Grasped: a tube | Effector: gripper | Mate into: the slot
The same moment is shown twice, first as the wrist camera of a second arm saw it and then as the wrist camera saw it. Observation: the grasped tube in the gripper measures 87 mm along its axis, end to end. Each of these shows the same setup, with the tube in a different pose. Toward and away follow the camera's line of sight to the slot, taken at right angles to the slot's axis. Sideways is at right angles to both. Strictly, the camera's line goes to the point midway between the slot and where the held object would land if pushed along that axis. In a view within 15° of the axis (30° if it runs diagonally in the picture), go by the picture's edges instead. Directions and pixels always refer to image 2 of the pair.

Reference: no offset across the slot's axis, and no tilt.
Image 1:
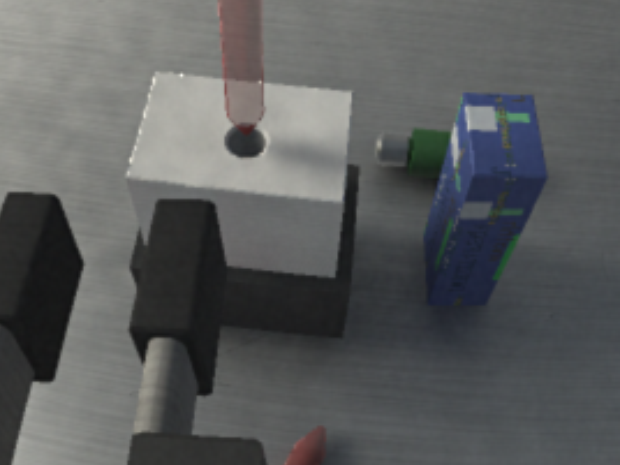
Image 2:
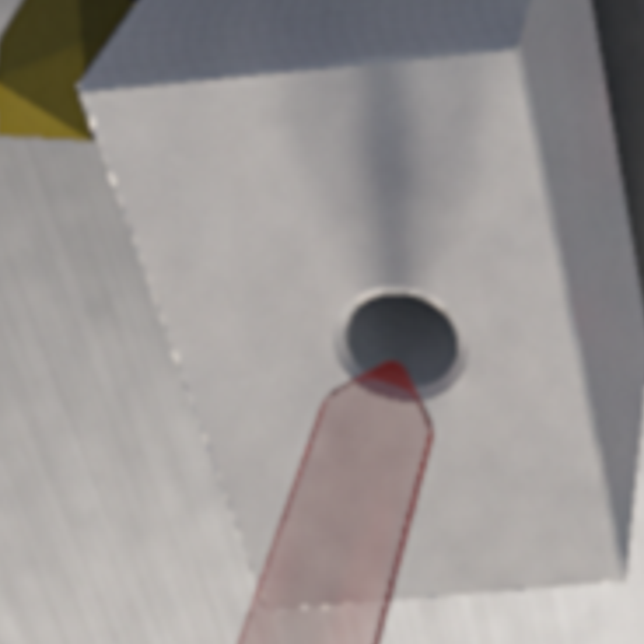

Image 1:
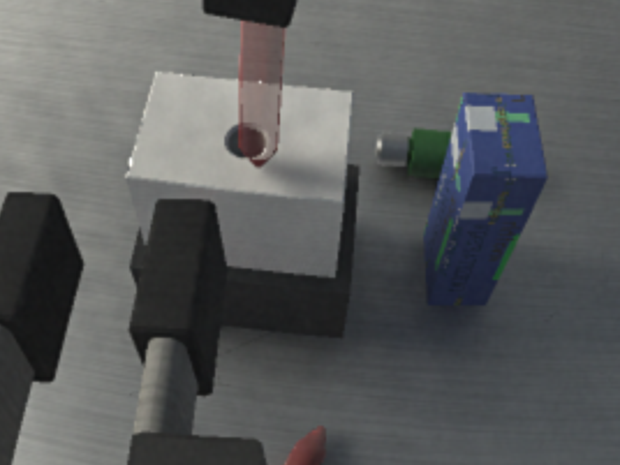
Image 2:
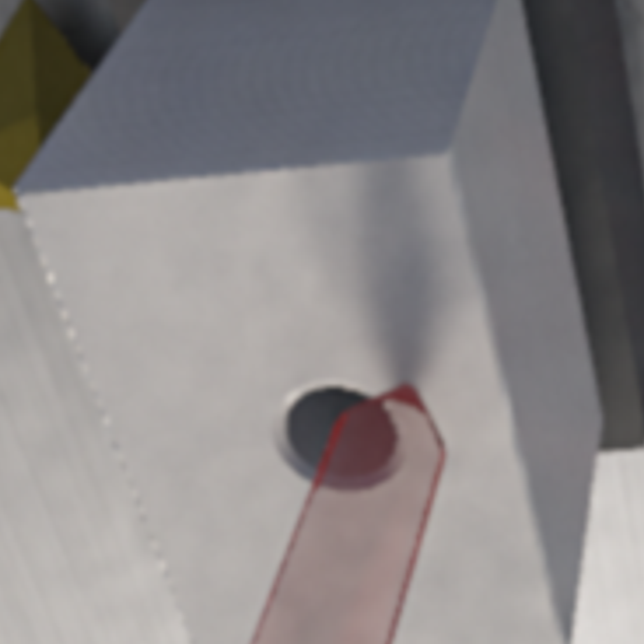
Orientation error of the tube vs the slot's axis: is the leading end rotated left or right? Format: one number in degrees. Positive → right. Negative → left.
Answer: 1
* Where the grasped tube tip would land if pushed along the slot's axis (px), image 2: (406, 394)

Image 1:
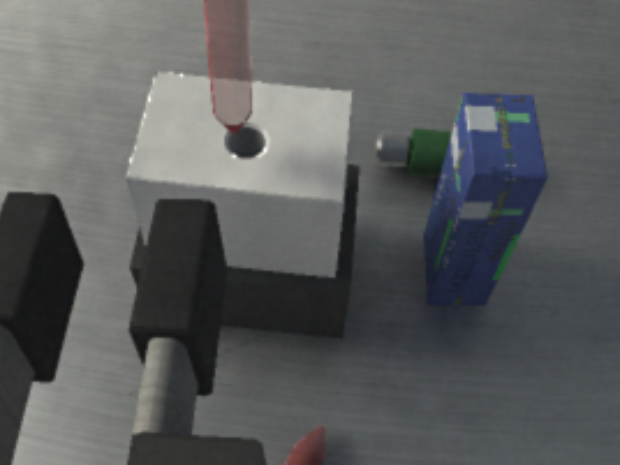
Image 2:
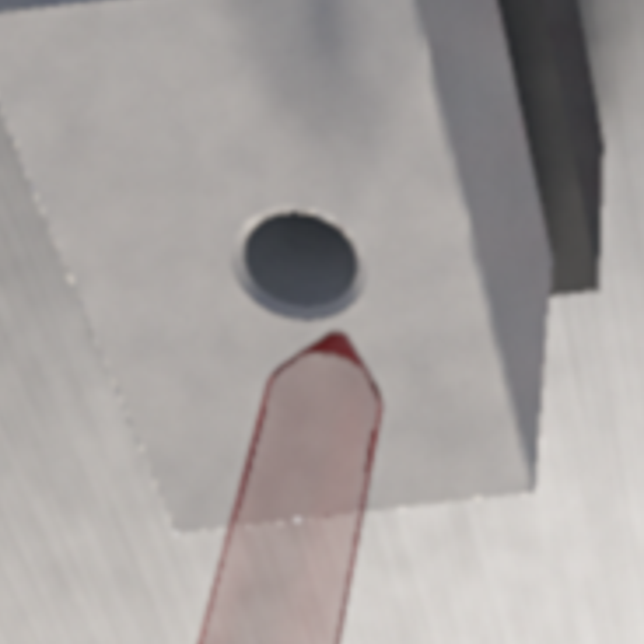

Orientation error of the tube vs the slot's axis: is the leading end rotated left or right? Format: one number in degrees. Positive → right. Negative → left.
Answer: 0
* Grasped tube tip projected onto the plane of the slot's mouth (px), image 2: (350, 282)

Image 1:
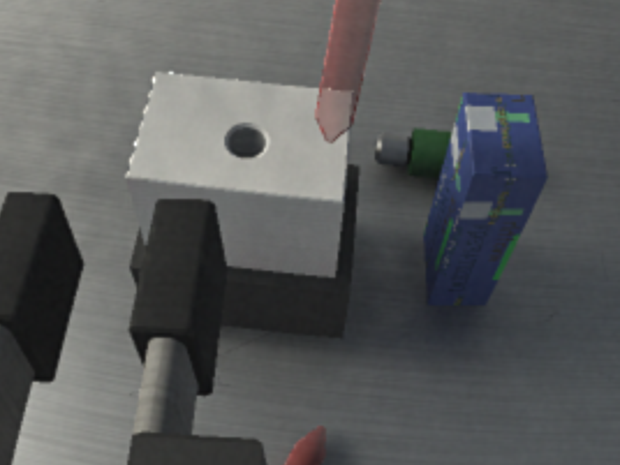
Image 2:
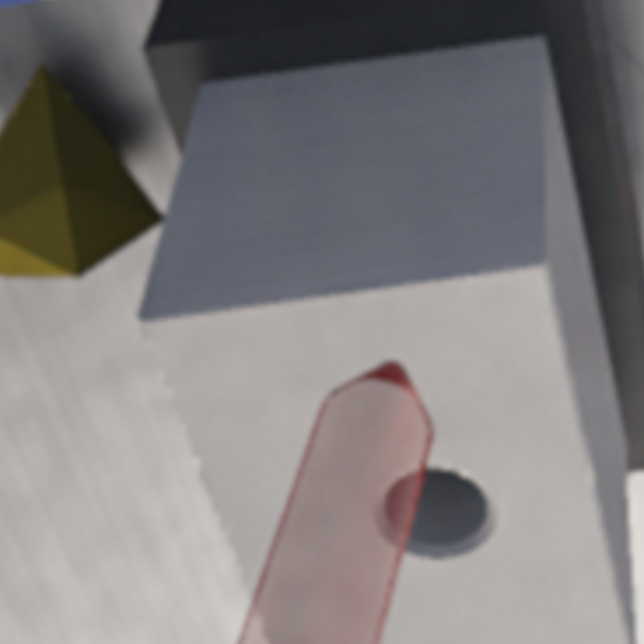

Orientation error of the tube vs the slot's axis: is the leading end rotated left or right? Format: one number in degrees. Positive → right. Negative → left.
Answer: 6
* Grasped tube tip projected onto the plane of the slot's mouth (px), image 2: (396, 331)

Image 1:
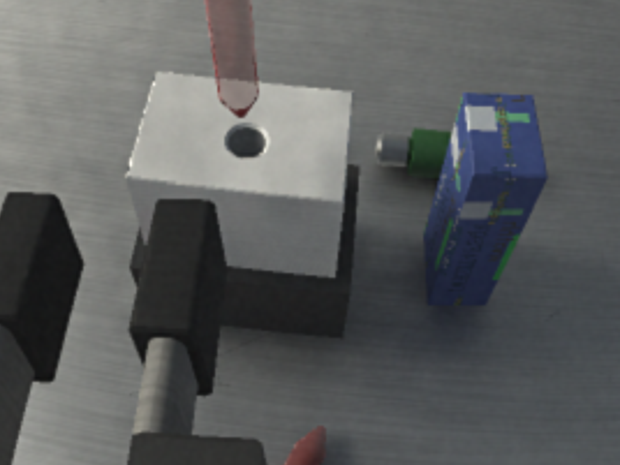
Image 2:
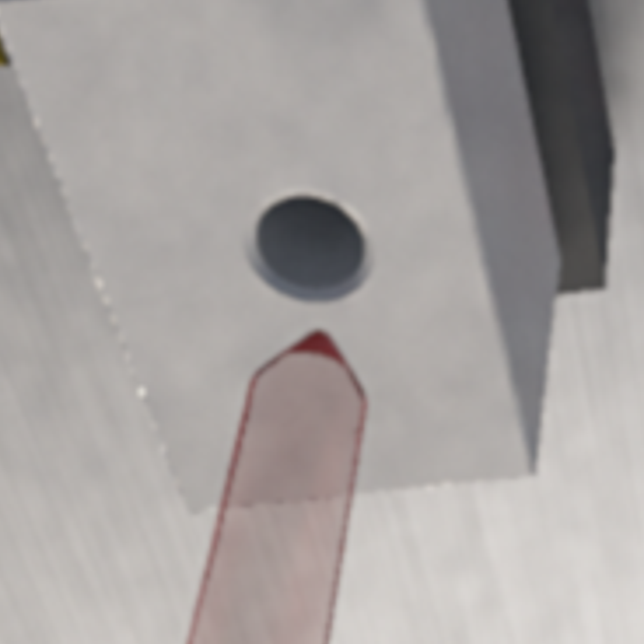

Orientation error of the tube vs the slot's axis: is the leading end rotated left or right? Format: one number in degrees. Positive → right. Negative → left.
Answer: -3
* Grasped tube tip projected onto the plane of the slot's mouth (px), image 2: (346, 248)
